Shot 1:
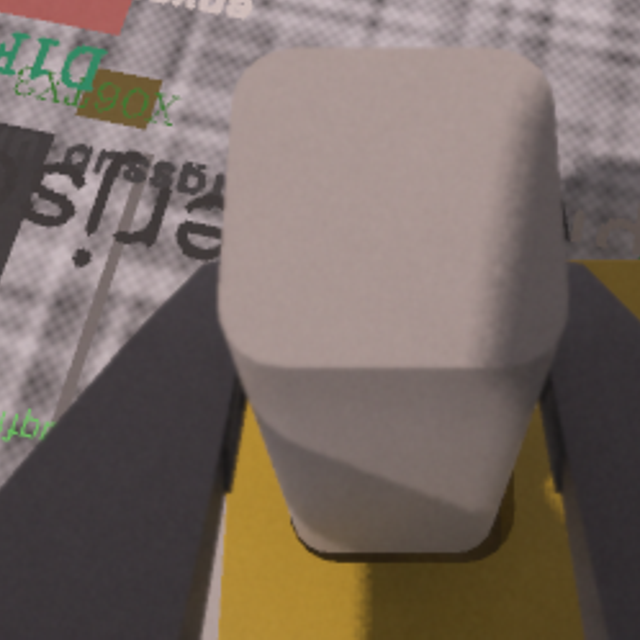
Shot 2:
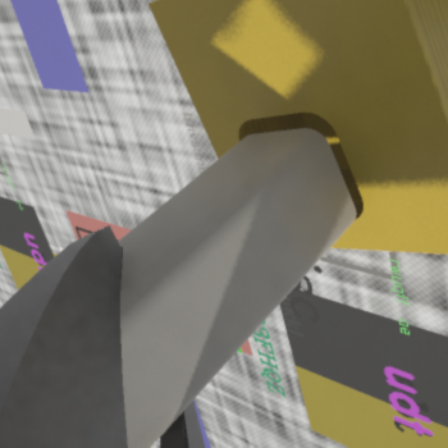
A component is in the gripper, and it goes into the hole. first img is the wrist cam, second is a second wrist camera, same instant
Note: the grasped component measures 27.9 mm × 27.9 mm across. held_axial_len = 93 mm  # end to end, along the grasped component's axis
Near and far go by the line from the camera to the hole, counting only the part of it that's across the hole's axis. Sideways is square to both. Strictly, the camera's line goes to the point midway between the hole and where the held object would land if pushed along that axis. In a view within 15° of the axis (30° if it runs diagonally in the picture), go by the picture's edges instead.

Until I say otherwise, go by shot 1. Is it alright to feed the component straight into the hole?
Yes. It's lined up and straight, so guide it straight in.
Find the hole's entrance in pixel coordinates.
[401, 442]
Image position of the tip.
[393, 445]
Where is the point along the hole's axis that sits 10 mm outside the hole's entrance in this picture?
[402, 426]
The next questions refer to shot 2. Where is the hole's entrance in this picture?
[297, 169]
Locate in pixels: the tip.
[296, 178]
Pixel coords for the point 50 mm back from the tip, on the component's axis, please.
[172, 296]
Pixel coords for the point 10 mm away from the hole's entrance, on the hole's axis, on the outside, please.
[276, 189]
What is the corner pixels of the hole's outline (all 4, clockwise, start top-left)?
[230, 122], [326, 108], [371, 221], [274, 220]
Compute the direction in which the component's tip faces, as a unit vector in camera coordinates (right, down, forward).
[0.67, -0.48, 0.57]
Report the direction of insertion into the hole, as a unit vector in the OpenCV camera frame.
[0.67, -0.48, 0.57]
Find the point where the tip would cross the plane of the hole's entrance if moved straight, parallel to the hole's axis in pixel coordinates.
[302, 173]
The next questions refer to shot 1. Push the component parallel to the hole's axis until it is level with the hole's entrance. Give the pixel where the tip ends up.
[393, 449]
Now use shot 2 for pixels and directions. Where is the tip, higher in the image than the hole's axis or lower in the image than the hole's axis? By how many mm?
lower, 1.5 mm
